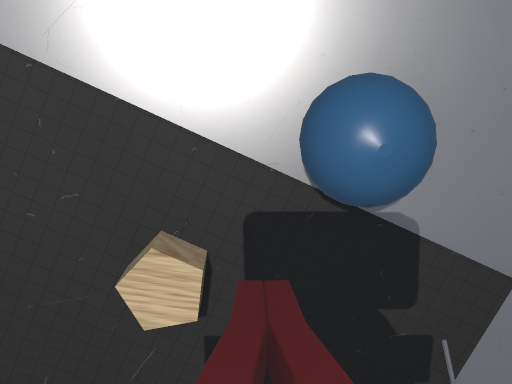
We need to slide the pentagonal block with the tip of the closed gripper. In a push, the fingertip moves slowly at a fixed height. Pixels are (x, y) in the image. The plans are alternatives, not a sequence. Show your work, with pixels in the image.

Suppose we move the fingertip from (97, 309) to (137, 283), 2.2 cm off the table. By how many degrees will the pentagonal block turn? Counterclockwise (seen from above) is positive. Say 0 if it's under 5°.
Center of mass: (166, 280)
Looking along the push, its line passes 1.0 cm left of the center of mass.
Pushing on the left turns it clockwise.
Answer: -22

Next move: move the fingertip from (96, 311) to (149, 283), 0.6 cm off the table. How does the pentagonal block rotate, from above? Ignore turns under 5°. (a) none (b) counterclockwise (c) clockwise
Center of mass: (166, 280)
The line of the push goes through the center of mass.
That leaves almost no lever to turn it.
Answer: a
